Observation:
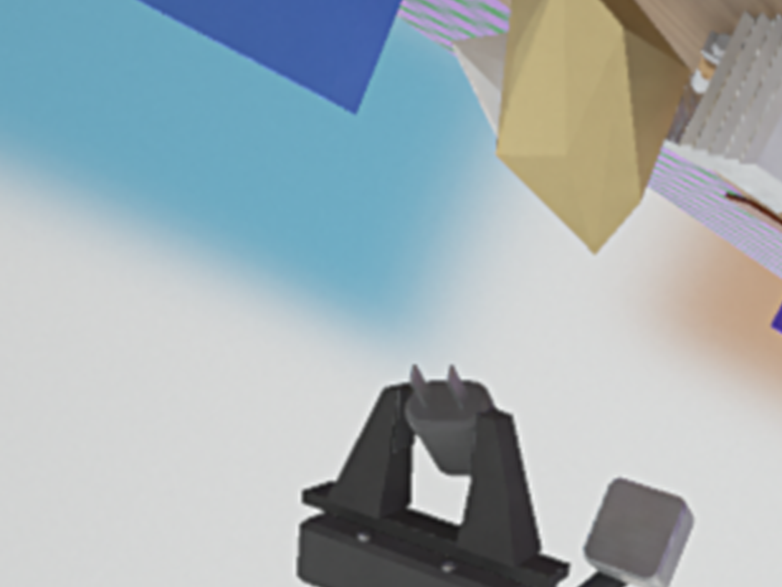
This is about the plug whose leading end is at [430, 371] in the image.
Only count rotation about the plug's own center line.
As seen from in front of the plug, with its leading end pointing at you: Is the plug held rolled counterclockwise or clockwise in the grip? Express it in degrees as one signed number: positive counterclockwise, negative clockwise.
16
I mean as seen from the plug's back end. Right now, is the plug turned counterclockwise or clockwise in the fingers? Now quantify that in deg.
Clockwise, 16 deg
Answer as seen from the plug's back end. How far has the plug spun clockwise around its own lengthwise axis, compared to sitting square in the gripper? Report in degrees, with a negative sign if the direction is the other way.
16
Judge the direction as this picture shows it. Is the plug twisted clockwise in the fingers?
No
